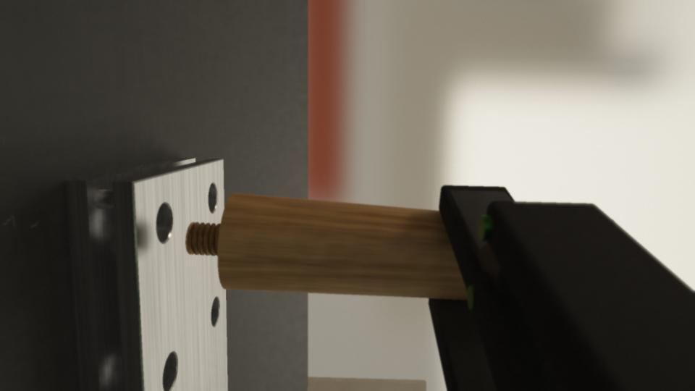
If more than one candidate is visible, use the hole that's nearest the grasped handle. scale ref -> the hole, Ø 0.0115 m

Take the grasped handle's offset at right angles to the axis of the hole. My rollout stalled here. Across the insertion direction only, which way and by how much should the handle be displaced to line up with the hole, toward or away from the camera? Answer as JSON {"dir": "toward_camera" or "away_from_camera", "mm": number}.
{"dir": "toward_camera", "mm": 1.7}
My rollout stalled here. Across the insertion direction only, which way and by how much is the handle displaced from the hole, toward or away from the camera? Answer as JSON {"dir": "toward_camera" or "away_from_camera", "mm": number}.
{"dir": "away_from_camera", "mm": 1.7}
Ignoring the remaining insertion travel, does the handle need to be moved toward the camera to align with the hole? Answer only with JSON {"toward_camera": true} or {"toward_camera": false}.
{"toward_camera": true}
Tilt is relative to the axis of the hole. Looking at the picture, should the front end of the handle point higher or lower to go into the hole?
lower
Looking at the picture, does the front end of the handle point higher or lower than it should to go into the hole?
higher
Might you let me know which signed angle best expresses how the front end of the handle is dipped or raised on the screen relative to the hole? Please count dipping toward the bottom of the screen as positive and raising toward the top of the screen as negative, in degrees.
-2°
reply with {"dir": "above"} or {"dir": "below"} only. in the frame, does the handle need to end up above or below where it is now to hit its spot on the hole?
{"dir": "above"}
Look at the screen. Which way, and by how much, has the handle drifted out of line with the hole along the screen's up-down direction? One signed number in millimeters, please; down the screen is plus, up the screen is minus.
+4.2 mm
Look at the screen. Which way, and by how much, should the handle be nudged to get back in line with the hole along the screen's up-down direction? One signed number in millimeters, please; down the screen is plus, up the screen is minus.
-4.2 mm
